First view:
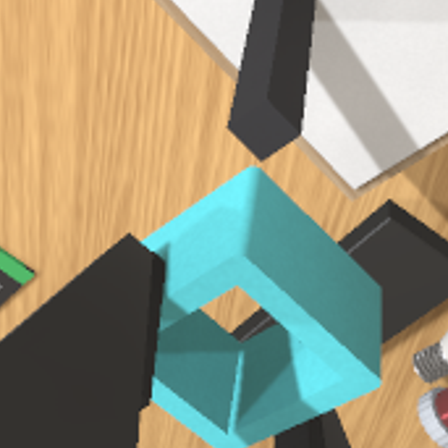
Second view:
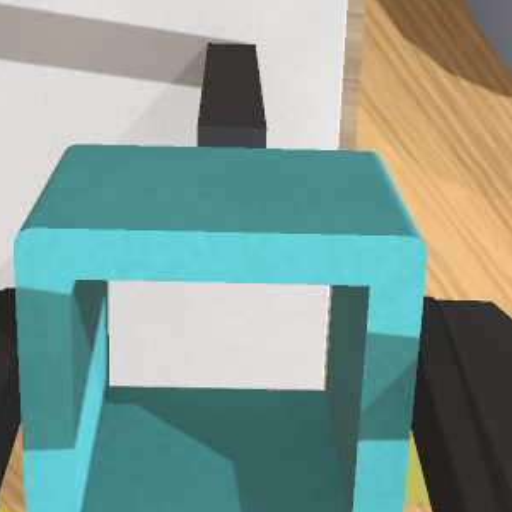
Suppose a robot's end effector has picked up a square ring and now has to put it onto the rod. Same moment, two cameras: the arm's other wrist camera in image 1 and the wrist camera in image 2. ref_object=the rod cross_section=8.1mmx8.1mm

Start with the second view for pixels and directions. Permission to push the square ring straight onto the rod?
Yes. It's lined up and straight, so slide it straight on.
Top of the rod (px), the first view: [264, 131]
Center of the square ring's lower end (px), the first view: [246, 274]
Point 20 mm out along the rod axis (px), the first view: [251, 211]
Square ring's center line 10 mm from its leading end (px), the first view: [237, 329]
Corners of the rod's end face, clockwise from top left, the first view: [226, 128], [266, 98], [301, 134], [261, 162]
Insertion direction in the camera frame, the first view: [0.16, -0.70, 0.70]
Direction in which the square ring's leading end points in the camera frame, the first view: [0.16, -0.69, 0.70]
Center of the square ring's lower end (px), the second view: [220, 291]
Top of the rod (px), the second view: [231, 159]
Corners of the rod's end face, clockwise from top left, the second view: [197, 126], [266, 127], [264, 192], [196, 191]
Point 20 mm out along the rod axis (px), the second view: [231, 229]
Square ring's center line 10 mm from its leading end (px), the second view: [218, 359]
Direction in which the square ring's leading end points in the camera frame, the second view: [-0.01, -0.27, 0.96]
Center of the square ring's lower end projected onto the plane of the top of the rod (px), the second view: [223, 159]
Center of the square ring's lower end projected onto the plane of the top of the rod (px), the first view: [267, 135]
